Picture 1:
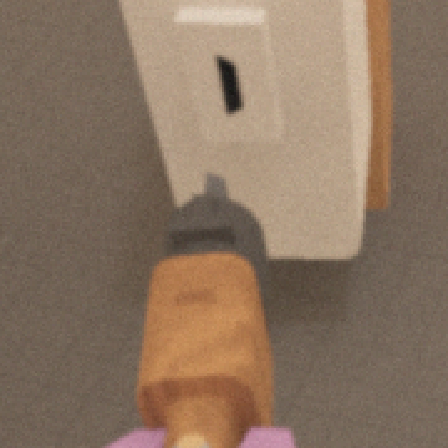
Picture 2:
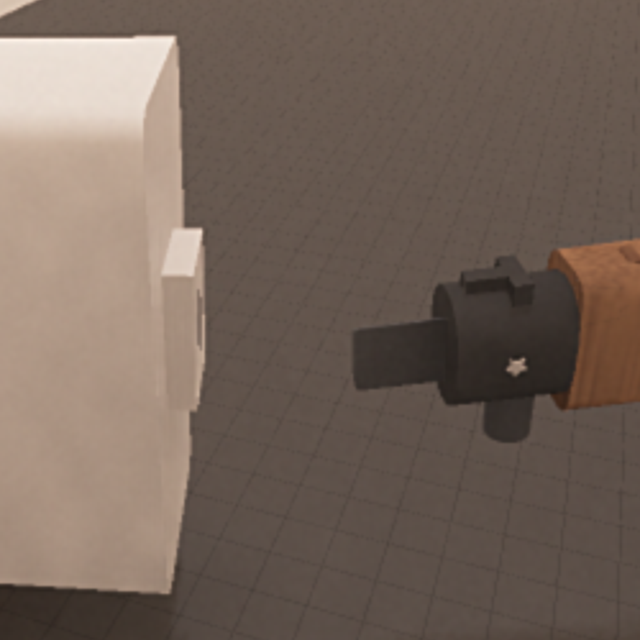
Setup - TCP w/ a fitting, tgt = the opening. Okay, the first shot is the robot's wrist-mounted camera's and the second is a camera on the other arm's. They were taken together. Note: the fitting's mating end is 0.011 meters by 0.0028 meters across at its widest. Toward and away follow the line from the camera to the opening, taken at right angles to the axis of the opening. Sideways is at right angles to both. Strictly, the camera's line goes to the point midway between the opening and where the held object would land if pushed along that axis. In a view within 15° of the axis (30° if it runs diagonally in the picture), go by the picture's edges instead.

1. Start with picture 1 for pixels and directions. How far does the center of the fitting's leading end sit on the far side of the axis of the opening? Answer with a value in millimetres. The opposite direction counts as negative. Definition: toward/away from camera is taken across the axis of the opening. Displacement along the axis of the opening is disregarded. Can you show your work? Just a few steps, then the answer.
Picture 1: tip at (221,200), opening at (230,86)
Picture 2: tip at (353,356), opening at (199,320)
Let g be the gap along the axis, d the offset away from picture 1's camera, and s the offset to the right in picture 1
s ≈ 2.8 mm
In picture 1 it looks 16.9 mm out along the axis: 0.57 g + 0.82 d - 0.01 s = 16.9
In picture 2 it looks 22.6 mm out along the axis: 1.0 g + 0.02 d + 0.08 s = 22.6
Solving: g = 22.3 mm, d = 5.2 mm
Final answer: 5.2
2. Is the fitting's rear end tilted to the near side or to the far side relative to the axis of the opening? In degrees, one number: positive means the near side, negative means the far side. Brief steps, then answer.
If it were straight, the fitting would be seen about 41° from end-on
It's seen about 34° from end-on
Its rear end leans 41 - 34 = 7° to the near side, so its tip points to the far side
Final answer: 7
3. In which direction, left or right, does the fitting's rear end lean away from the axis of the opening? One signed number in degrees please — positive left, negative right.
-5
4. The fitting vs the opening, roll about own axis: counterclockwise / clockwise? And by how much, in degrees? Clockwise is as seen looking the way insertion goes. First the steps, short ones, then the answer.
Across its tip, its midline runs from (213,200) to (229,199)
Matched to the opening, that would run from (212,200) to (229,199)
So it's rolled about 1° counterclockwise
Final answer: counterclockwise, 1°
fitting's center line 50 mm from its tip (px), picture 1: (209,431)
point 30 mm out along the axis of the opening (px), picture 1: (201,202)
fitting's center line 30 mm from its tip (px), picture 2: (561,331)
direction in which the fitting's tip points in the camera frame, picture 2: [-0.99, 0.12, 0.05]
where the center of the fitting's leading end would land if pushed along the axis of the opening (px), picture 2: (200,351)
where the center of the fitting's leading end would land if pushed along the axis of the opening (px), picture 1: (240,116)
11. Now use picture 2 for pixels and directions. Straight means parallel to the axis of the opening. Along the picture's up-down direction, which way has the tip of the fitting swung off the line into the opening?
Downward
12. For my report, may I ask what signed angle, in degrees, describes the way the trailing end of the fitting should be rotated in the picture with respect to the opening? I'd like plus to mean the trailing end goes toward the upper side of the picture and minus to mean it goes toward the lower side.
-9°
